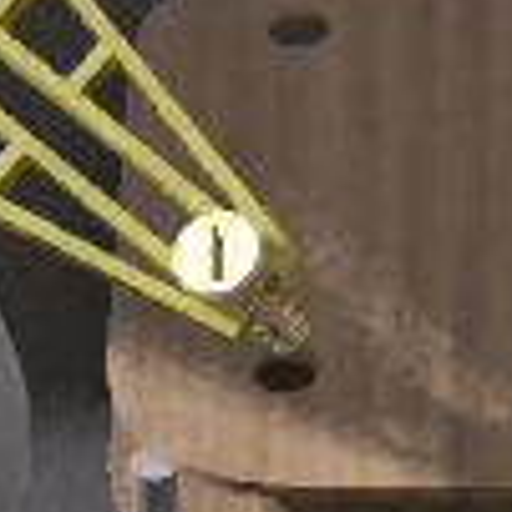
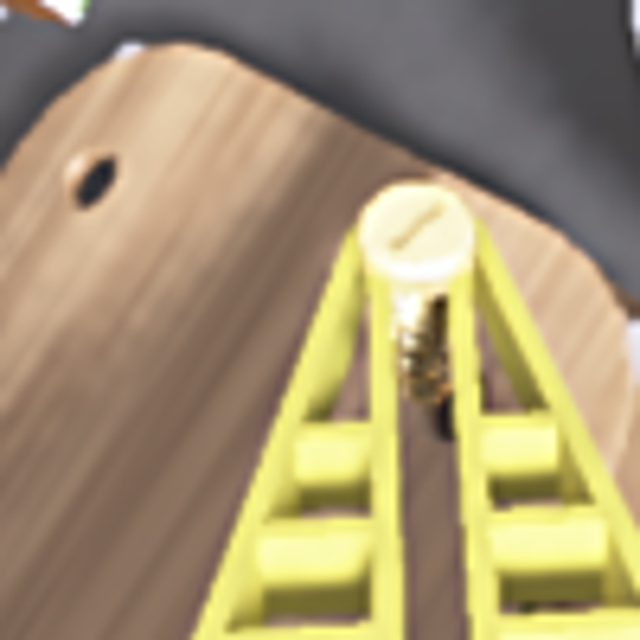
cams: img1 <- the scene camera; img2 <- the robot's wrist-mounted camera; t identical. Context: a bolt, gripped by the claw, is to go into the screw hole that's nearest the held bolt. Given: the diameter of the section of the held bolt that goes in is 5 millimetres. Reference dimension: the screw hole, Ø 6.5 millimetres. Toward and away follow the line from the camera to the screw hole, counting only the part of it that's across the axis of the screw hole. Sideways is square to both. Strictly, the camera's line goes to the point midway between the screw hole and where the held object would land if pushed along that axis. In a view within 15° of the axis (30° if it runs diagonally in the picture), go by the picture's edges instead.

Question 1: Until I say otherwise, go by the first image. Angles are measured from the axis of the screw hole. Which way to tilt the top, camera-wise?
Away from the camera.
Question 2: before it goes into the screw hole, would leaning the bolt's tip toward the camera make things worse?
no
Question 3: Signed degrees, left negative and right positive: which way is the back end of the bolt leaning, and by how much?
-17°
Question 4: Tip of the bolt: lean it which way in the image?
Left
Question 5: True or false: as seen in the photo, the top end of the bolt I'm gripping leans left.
True
